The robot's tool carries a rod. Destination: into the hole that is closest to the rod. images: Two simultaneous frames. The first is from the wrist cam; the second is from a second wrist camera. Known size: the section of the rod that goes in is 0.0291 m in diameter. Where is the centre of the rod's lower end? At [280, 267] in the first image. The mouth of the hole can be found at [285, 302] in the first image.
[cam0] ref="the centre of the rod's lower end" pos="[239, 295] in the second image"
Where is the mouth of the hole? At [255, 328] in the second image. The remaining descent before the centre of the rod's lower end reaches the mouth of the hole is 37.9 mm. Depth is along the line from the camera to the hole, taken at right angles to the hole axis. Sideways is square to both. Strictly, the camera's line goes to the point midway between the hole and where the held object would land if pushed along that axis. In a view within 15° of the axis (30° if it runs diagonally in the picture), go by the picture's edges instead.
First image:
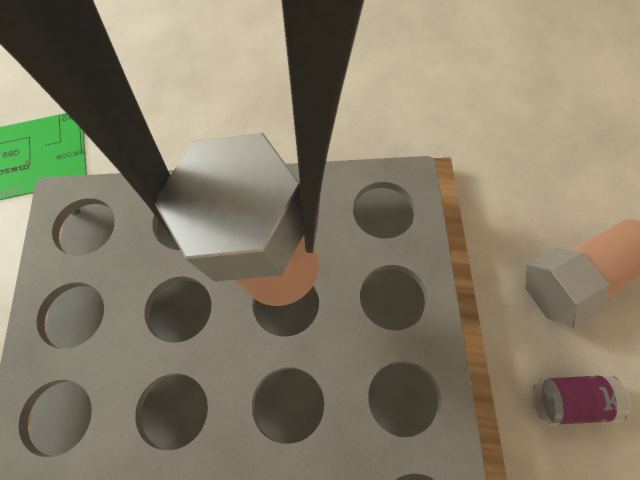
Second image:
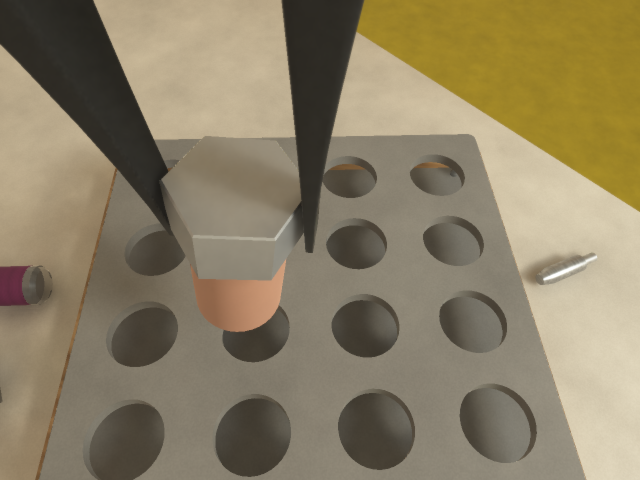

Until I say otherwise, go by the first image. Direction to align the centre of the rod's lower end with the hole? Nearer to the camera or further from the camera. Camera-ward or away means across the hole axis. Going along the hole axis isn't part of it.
Nearer
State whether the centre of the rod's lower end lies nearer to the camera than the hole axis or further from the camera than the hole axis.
Further
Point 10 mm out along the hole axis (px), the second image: [252, 318]
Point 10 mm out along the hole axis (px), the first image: [283, 296]
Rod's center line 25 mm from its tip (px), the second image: [238, 258]
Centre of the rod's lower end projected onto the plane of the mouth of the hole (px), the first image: [289, 294]
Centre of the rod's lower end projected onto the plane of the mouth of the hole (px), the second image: [250, 336]
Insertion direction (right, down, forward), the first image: [0.02, 0.36, 0.93]
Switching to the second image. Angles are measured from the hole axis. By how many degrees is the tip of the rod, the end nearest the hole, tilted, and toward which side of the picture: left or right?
6.5° to the left
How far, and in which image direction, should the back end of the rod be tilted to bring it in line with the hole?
6.5° to the left
